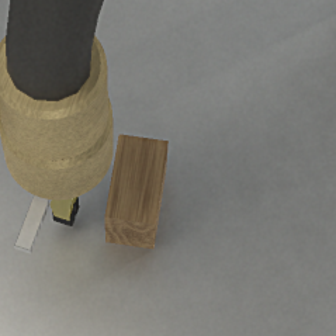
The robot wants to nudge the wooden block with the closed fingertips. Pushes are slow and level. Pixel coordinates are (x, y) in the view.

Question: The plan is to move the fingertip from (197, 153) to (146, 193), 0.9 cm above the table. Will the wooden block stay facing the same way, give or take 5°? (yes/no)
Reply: no
